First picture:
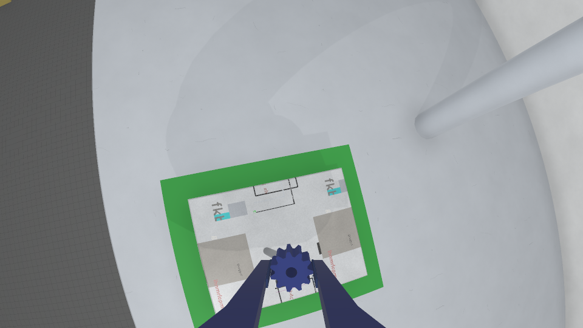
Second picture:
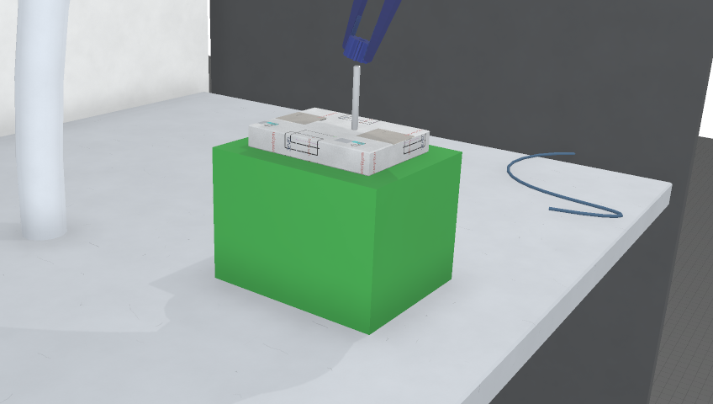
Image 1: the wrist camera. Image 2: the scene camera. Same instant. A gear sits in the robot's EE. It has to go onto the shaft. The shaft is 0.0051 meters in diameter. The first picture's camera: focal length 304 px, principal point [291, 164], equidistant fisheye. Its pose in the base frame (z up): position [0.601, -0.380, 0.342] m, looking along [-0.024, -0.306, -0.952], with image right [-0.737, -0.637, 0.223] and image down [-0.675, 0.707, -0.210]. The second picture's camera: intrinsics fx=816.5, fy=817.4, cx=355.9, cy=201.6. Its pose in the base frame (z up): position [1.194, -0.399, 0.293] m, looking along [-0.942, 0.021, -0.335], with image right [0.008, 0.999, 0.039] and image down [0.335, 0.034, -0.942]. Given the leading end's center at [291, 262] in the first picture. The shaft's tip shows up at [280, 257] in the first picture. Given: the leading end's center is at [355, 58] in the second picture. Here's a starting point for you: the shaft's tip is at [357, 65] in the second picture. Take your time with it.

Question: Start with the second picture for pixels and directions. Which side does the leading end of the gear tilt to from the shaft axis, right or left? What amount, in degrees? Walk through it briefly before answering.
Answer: Leading end at [355, 58]
10 mm back along its center line: [359, 46]
If it were straight, that would be at [355, 45]
The difference has a component of 4.0 px right
At about 1.3 px/mm, that's 4.0 / 1.3 = 3.1 mm
Its tail end leans asin(3.1 / 10) = 18° that way, so its leading end points left
=> Left, 18°
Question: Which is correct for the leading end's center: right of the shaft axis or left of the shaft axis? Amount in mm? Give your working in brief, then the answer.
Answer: Leading end at [355, 58], shaft at [357, 65]
Gap along the axis ≈ 4.5 mm
Pushed straight on, it lands at [355, 64]
Its miss has a component of 1.9 px left
Scale that way ≈ 1.3 px/mm
Offset = 1.9 / 1.3 = 1.5 mm
=> Left, 1.5 mm
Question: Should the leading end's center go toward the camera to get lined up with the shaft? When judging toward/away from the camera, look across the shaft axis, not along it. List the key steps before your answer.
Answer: The second picture: leading end at [355, 58], shaft at [357, 65]
The first picture: leading end at [291, 262], shaft at [280, 257]
Let g be the gap along the axis, d the offset away from the second picture's camera, and s the offset to the right in the second picture
s ≈ -1.5 mm
In the second picture it looks 5.3 mm out along the axis: 0.98 g + 0.18 d = 5.3
In the first picture it looks 6.3 mm out along the axis: 0.21 g + 0.94 d - 0.27 s = 6.3
Solving: g = 4.4 mm, d = 5.3 mm
=> Yes
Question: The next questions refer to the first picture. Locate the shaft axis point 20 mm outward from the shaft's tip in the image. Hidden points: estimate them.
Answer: [288, 261]
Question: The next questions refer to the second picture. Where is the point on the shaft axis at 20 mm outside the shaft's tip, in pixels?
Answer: [358, 39]
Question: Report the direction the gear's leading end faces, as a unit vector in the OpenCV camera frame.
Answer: [-0.34, 0.88, 0.33]
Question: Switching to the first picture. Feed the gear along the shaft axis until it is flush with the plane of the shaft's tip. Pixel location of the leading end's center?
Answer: [289, 261]
